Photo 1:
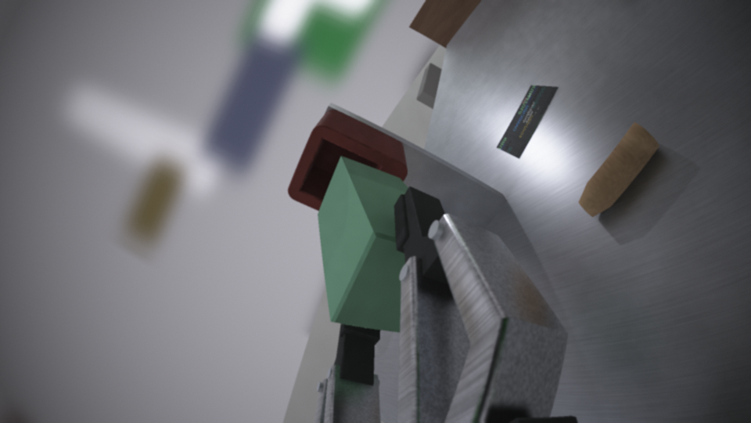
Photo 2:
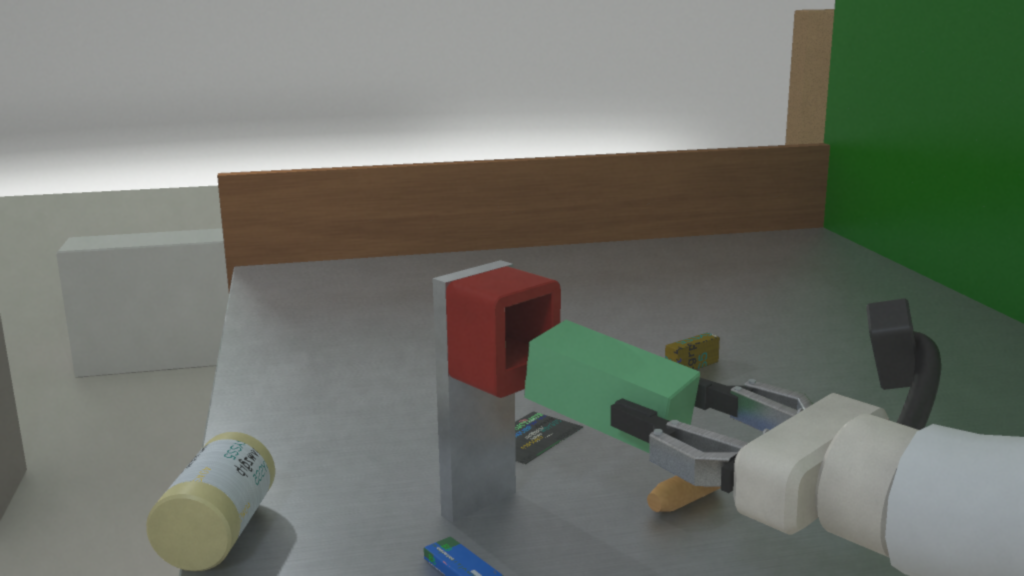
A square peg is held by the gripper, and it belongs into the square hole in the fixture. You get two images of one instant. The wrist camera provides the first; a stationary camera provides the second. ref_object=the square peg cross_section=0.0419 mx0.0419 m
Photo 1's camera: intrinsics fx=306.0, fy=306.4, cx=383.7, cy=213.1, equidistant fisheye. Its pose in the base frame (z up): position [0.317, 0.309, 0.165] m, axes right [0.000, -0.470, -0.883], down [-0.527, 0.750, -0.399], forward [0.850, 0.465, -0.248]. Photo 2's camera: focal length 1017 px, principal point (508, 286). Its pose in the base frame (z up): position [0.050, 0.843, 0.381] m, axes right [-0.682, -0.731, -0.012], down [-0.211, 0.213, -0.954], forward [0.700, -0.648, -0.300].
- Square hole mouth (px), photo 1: (338, 178)
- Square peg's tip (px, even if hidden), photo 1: (358, 195)
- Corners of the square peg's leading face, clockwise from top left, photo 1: (341, 157), (396, 178), (373, 228), (319, 212)
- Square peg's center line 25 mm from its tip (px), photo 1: (365, 210)
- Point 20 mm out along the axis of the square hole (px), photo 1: (334, 192)
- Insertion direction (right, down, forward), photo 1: [0.00, -0.53, 0.85]
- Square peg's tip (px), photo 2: (543, 357)
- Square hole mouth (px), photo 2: (529, 331)
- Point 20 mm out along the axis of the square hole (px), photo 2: (551, 338)
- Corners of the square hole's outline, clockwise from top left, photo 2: (505, 308), (552, 293), (552, 353), (506, 370)
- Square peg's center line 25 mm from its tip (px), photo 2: (575, 370)
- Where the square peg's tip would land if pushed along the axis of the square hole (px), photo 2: (531, 352)
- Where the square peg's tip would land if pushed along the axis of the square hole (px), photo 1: (359, 186)

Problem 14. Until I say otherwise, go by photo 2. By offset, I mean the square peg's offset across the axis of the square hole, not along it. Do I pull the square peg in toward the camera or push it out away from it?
Pull it in toward the camera, 8.1 mm.

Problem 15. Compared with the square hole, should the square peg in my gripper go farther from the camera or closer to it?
It should go closer to the camera.

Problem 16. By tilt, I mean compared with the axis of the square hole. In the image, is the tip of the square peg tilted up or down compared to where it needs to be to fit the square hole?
up

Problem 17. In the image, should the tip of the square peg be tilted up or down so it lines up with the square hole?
down

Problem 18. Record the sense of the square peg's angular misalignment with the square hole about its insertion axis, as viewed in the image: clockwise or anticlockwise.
anticlockwise

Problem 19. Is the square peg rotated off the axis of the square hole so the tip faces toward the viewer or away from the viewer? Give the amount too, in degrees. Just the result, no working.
15 degrees toward

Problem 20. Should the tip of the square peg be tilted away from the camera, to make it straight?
Yes

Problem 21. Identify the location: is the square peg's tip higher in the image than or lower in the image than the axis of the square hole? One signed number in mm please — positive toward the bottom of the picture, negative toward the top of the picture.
+13.1

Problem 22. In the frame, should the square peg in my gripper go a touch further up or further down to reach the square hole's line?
up

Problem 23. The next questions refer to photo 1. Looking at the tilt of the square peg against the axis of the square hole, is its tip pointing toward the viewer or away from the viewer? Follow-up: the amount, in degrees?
9 degrees away

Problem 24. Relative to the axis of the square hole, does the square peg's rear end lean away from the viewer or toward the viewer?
Toward

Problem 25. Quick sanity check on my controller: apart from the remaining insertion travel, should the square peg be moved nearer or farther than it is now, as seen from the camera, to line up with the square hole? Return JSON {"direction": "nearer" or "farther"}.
{"direction": "nearer"}

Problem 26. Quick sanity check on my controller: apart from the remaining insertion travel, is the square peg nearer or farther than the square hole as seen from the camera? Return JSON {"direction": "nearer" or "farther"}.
{"direction": "farther"}
